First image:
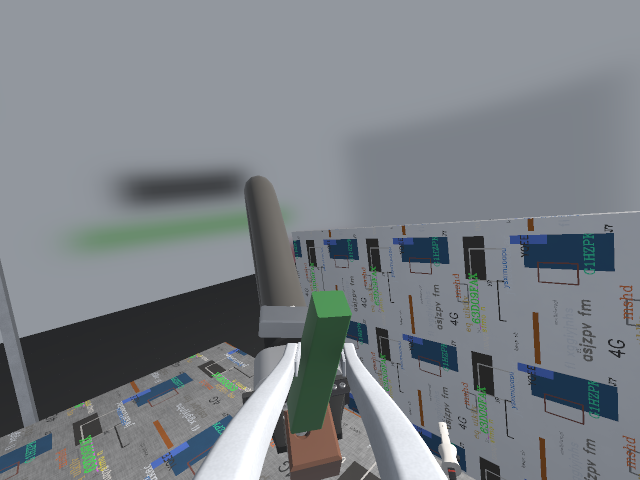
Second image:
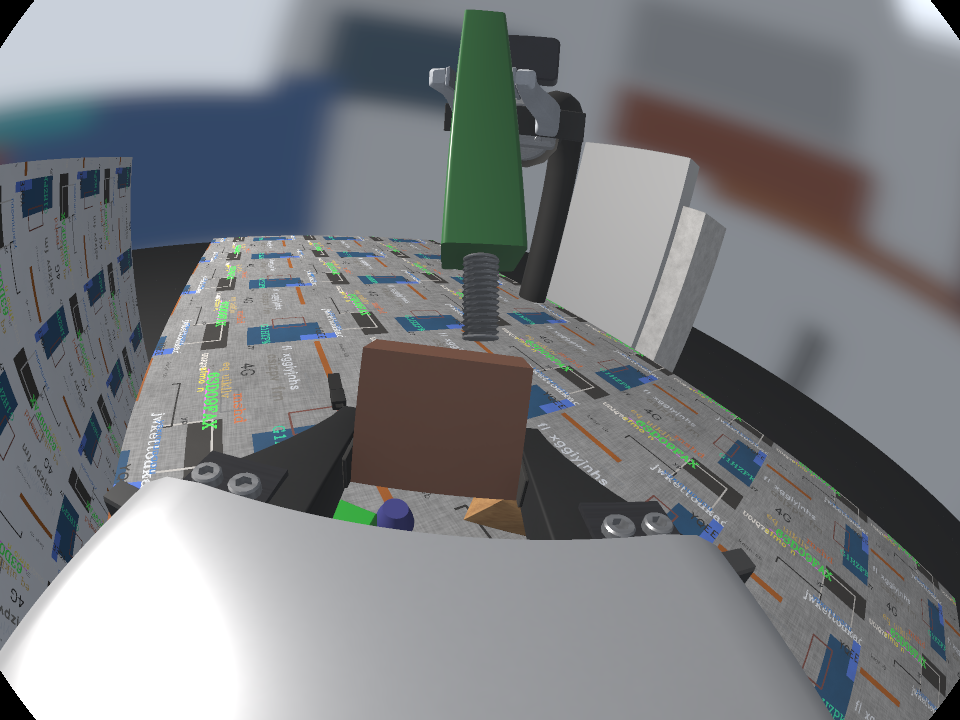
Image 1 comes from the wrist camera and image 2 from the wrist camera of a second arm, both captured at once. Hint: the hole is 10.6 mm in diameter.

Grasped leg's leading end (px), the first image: [300, 428]
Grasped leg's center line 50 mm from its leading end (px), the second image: [481, 172]
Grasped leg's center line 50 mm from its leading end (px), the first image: [309, 392]
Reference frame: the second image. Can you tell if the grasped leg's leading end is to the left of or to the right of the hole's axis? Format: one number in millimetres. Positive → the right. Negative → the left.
1.1
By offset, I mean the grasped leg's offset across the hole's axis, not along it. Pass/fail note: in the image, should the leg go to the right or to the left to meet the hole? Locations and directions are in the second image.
To the left
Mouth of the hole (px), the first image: [302, 429]
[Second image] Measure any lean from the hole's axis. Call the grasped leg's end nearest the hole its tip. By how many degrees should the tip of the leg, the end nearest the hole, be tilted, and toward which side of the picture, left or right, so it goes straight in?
6° to the left
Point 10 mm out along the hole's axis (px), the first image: [302, 423]
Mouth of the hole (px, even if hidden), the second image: [474, 355]
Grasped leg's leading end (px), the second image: [480, 339]
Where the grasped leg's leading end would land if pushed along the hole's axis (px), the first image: [300, 431]
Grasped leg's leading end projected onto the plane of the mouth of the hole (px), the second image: [478, 355]
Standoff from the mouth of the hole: 4.3 mm
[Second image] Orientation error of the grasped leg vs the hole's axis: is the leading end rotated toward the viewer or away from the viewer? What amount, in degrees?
Toward, 1 degree
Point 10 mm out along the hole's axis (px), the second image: [478, 316]
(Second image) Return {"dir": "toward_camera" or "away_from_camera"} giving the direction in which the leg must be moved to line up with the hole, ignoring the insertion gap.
{"dir": "toward_camera"}
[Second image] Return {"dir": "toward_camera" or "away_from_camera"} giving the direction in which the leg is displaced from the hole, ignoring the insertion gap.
{"dir": "away_from_camera"}
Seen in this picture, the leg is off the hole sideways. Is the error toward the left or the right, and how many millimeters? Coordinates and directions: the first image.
Toward the left, 1.0 mm
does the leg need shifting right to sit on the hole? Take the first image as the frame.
yes
